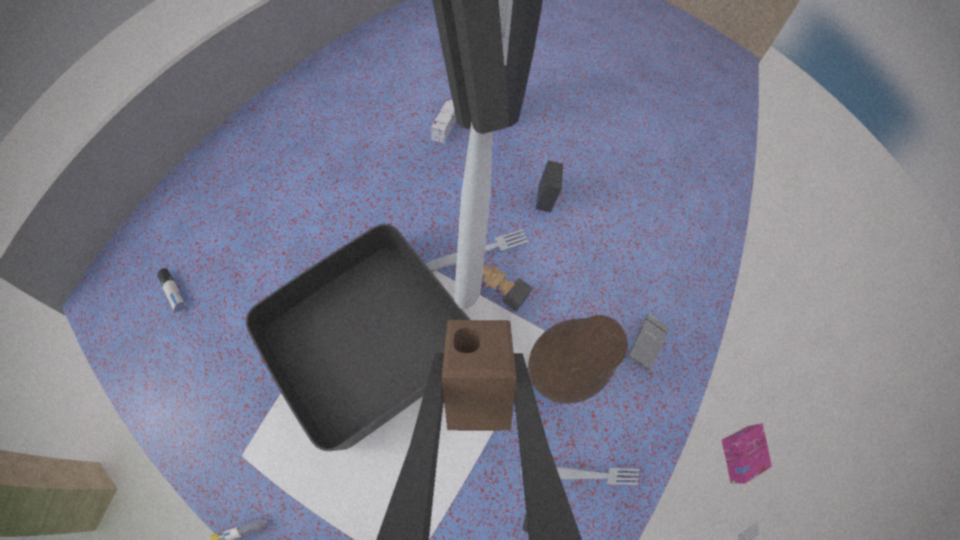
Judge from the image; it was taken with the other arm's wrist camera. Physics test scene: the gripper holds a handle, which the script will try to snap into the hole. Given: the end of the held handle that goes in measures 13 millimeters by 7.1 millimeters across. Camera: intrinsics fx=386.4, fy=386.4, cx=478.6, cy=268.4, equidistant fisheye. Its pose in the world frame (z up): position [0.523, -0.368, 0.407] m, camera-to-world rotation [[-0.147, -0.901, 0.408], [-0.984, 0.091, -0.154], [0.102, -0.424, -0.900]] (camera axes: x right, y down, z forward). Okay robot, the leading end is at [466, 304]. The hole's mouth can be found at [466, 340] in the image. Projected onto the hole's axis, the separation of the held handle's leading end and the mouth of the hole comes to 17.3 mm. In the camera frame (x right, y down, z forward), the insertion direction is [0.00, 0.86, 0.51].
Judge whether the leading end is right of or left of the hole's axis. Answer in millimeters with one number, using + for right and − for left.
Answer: 0.3

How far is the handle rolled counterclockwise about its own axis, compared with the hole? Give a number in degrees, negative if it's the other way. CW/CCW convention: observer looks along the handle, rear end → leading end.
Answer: -39

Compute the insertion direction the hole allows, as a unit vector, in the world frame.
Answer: [-0.57, 0.00, -0.82]

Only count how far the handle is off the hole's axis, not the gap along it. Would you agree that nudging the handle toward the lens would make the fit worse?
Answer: No

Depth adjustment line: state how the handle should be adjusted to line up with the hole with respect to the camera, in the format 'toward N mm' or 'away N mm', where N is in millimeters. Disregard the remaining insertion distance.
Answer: toward 3.3 mm

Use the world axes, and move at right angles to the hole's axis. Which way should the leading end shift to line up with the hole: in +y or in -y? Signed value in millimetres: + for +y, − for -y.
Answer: 0.8

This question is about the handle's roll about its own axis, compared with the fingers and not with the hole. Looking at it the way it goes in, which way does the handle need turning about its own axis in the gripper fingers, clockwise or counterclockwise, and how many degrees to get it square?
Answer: 23° clockwise

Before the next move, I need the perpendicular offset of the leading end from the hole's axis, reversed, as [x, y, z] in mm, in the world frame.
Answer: [-2.7, 0.8, 1.8]

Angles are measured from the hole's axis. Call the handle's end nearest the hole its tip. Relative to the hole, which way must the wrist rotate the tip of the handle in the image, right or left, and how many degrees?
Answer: Right, 5 degrees

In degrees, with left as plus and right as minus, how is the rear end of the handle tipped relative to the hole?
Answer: -5°

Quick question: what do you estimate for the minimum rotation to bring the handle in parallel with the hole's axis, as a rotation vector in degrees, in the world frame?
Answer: [-4, 0, 3]

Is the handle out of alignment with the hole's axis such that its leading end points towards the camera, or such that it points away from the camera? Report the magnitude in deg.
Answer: 1° towards
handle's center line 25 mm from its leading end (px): [471, 253]
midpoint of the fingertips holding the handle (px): [482, 128]
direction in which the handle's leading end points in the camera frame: [-0.09, 0.87, 0.49]
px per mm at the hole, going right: 2.2
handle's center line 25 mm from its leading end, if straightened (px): [465, 253]
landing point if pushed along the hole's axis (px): [467, 335]
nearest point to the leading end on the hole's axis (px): [466, 309]
